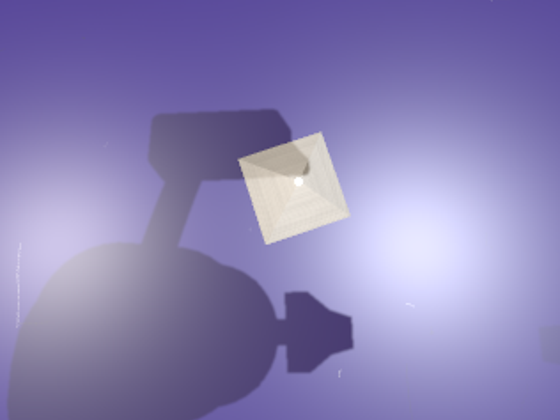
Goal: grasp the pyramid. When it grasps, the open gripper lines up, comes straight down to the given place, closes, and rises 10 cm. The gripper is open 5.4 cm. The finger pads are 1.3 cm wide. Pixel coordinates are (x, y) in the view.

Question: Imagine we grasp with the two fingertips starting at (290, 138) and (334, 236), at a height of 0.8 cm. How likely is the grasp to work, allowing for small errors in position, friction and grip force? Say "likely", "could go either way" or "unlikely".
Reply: could go either way
